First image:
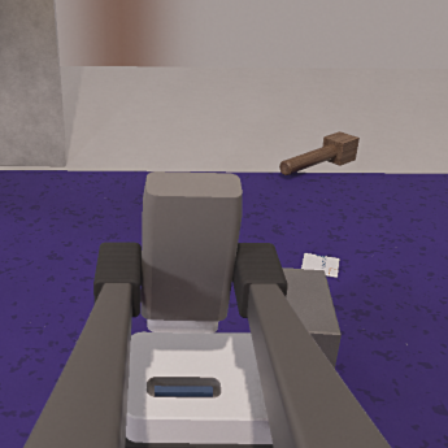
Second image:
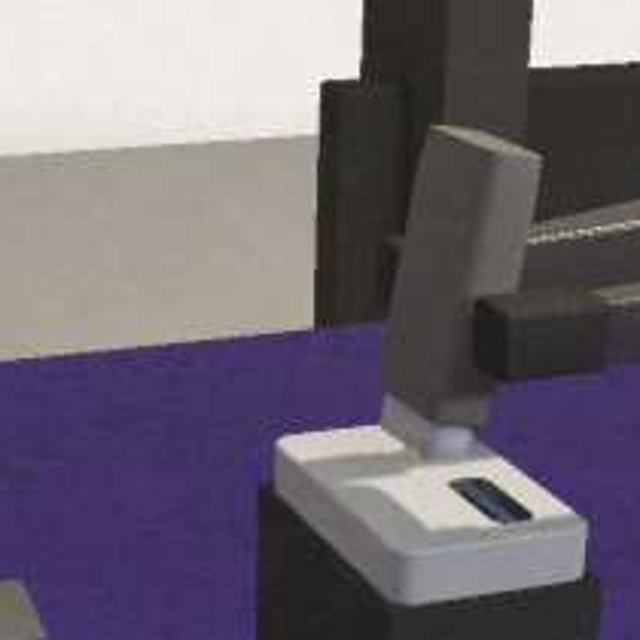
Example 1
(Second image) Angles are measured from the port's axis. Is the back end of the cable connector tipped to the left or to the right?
right
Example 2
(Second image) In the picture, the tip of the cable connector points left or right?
left
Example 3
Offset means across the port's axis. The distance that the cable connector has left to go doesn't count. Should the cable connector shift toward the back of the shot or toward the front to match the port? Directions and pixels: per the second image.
Toward the back
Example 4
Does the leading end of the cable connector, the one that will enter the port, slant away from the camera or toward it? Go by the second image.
toward
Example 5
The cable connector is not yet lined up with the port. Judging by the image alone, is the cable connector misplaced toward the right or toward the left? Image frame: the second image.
Toward the left
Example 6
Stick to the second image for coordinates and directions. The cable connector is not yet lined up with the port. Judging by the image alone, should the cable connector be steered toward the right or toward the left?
Toward the right
